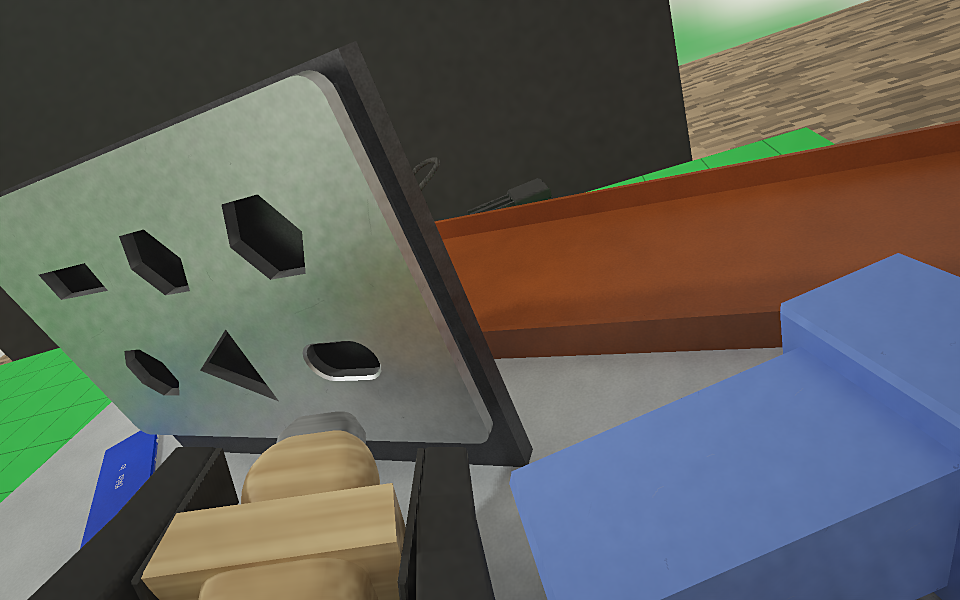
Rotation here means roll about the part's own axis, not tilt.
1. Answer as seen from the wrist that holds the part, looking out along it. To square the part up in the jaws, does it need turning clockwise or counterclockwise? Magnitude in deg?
Clockwise, 4.5 degrees

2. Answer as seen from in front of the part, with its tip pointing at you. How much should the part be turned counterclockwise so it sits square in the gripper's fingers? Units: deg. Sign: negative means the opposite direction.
4.5
